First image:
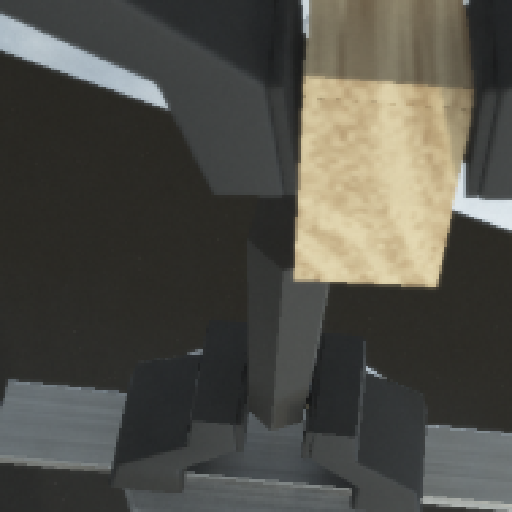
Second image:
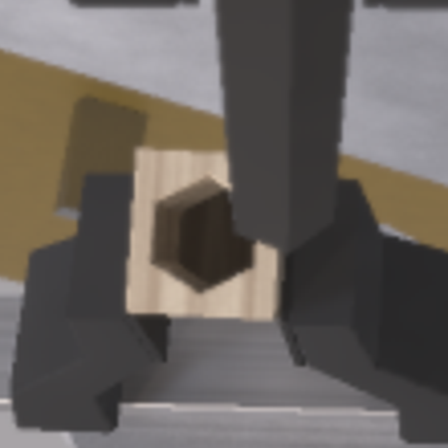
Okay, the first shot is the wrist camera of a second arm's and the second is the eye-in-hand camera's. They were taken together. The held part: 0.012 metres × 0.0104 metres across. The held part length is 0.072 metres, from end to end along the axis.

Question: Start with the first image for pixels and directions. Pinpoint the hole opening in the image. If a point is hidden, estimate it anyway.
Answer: (365, 227)
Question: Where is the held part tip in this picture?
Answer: (295, 227)
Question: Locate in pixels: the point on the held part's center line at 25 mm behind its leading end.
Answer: (288, 305)
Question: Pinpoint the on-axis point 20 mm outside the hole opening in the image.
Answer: (352, 335)
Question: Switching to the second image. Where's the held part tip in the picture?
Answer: (281, 200)
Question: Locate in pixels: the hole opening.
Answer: (204, 234)
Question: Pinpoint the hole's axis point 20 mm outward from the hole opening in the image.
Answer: (184, 227)
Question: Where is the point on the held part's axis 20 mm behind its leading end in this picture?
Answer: (281, 121)
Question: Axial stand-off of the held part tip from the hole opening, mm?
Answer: 4.5 mm
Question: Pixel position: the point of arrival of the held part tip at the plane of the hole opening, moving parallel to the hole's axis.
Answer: (282, 203)
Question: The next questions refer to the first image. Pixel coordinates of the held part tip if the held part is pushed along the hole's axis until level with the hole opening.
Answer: (296, 200)
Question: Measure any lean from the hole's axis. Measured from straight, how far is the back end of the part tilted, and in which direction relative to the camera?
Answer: 18°, away from the camera
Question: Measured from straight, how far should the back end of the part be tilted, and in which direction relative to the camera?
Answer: 18°, toward the camera
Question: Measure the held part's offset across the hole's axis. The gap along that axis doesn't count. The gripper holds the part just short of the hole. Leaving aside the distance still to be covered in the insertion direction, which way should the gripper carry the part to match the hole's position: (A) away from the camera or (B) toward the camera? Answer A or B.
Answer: B
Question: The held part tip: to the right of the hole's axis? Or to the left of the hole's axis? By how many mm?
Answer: left, 8.3 mm
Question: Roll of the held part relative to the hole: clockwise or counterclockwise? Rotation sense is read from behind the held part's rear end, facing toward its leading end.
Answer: counterclockwise
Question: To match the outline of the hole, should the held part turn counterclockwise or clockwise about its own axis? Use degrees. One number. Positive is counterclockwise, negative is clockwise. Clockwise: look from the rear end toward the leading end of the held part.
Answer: -11
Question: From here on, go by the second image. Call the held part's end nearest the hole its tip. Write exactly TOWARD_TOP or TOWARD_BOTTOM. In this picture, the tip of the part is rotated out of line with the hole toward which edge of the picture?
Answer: TOWARD_BOTTOM
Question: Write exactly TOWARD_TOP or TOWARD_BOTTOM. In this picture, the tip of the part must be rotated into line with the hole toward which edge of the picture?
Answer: TOWARD_TOP
